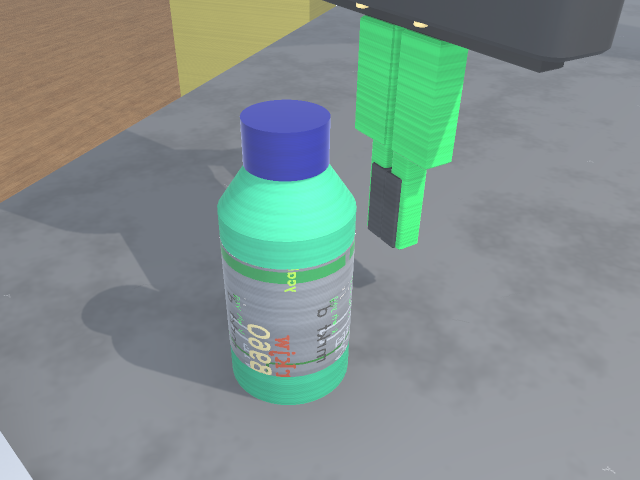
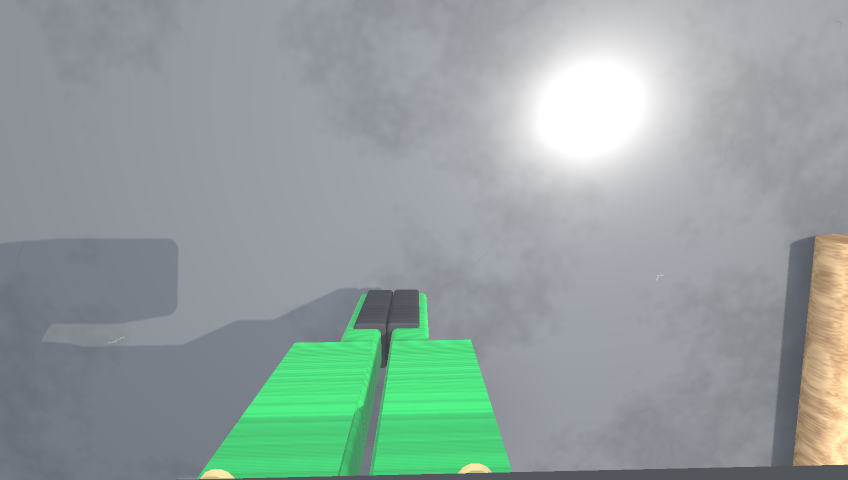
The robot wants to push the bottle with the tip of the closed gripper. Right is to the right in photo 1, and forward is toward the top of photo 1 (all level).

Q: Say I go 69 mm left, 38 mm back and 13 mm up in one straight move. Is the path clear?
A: No
